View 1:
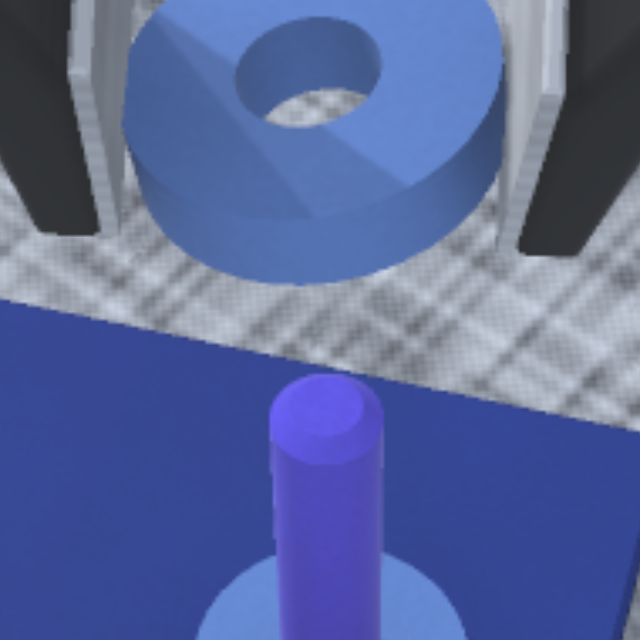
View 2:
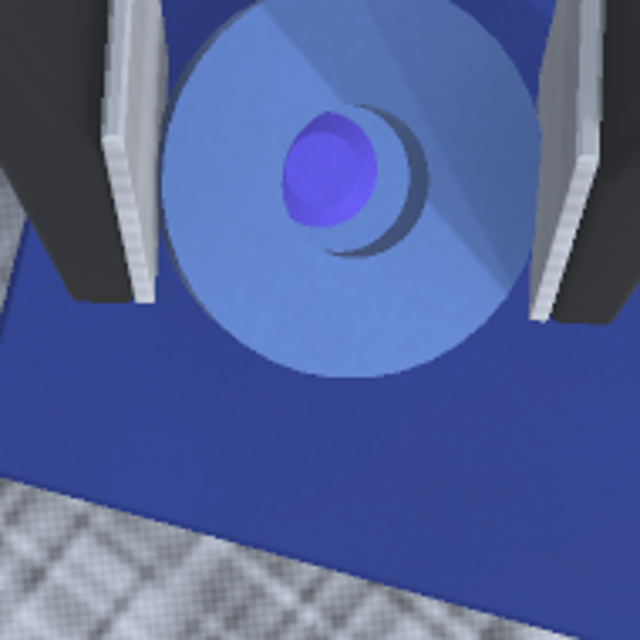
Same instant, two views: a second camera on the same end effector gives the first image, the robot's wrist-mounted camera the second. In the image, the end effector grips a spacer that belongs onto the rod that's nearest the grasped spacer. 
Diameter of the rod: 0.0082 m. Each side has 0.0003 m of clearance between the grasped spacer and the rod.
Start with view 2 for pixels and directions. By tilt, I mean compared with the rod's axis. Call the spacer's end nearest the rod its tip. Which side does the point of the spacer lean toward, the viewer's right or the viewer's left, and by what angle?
The viewer's left, 7°
